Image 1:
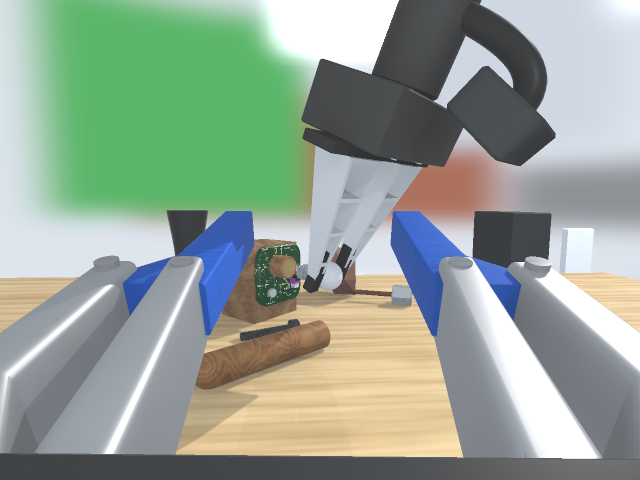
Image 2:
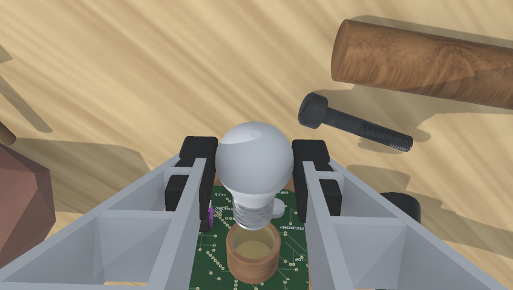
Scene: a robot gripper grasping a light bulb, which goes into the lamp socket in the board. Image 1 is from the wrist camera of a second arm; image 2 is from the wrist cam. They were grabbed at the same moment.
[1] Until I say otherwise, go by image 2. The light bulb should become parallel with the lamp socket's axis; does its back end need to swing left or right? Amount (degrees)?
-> 0 degrees
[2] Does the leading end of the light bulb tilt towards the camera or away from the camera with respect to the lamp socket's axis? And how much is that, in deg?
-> 0 degrees
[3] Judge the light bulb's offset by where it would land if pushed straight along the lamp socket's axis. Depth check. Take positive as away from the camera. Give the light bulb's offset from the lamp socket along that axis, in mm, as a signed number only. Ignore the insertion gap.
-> +1.7
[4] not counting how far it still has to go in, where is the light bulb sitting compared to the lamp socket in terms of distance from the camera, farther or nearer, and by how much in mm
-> farther, 1.7 mm
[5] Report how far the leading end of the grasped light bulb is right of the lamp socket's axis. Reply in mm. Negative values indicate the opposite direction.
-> -0.5
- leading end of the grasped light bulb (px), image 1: (301, 271)
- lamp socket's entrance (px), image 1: (289, 267)
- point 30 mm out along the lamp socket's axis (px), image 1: (320, 272)
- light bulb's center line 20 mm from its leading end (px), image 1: (322, 274)
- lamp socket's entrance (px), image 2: (253, 239)
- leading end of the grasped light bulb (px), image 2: (252, 214)
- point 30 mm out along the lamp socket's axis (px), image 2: (255, 181)
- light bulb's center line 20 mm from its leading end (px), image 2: (254, 172)
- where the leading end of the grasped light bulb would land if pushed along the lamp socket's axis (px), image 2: (252, 234)
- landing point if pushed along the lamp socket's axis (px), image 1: (289, 269)
